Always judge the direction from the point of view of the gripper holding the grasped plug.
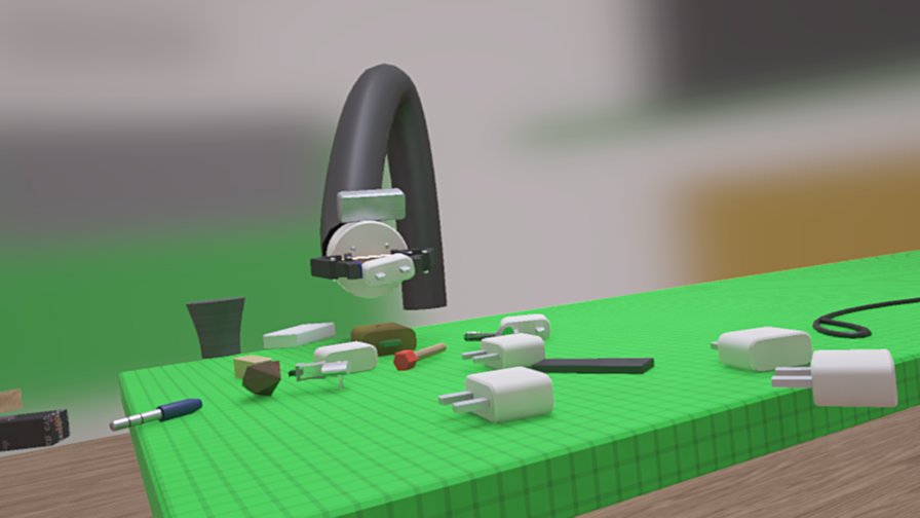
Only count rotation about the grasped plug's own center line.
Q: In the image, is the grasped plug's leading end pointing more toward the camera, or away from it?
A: Toward

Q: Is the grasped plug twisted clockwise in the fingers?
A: Yes

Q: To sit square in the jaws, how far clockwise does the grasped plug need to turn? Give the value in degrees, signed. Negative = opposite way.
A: -10
